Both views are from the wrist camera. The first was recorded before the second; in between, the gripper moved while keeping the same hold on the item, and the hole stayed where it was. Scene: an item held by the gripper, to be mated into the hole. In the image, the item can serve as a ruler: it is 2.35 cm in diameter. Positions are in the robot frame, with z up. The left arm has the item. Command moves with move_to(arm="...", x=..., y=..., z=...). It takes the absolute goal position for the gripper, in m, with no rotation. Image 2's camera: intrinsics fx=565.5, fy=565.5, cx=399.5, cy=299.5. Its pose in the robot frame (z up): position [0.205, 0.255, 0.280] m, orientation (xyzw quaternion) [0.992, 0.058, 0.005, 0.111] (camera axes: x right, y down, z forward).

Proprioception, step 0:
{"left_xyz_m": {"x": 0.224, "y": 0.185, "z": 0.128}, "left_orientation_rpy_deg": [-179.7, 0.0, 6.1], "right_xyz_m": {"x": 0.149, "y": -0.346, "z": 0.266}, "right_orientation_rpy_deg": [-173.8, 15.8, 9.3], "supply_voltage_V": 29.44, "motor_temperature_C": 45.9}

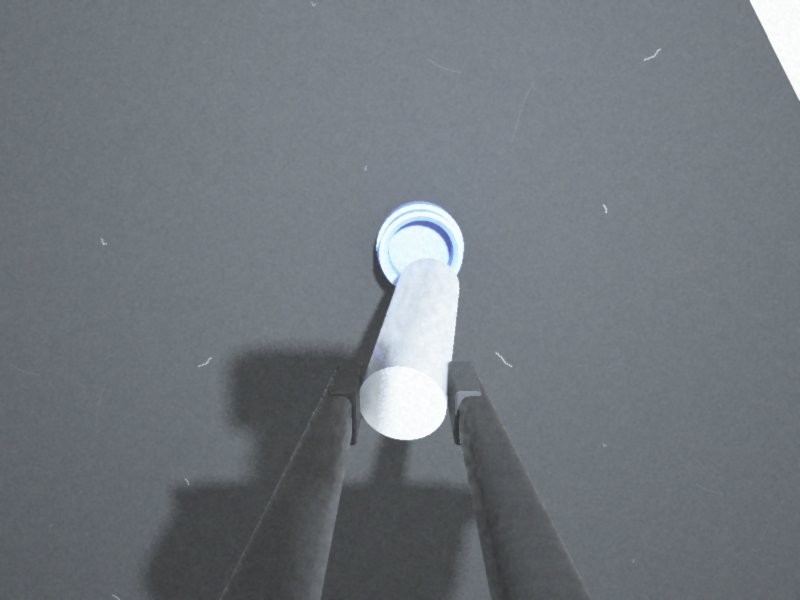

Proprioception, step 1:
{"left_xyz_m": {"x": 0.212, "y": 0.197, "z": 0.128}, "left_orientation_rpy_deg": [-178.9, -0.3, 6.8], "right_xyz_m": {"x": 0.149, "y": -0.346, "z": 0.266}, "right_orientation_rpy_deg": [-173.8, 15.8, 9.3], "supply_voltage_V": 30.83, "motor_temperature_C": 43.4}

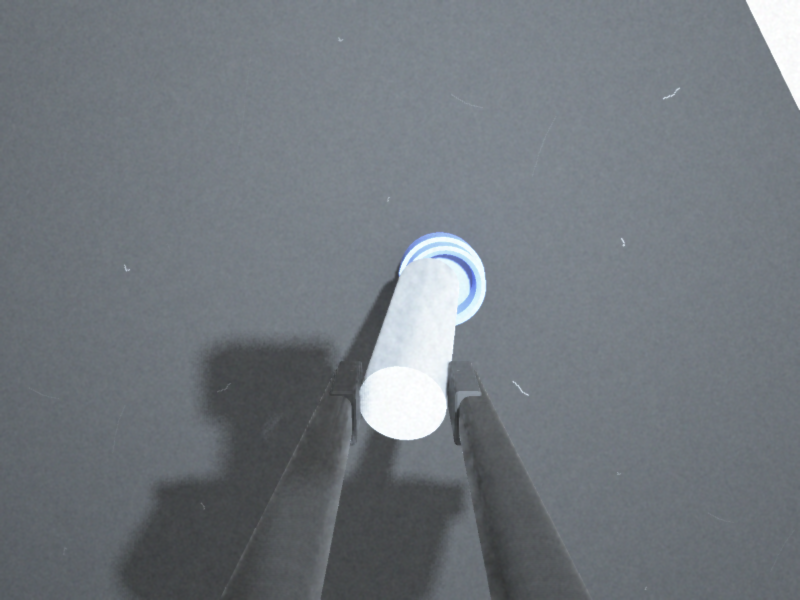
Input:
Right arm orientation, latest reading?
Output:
[-173.8, 15.8, 9.3]
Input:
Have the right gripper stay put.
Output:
move_to(arm="right", x=0.149, y=-0.346, z=0.266)
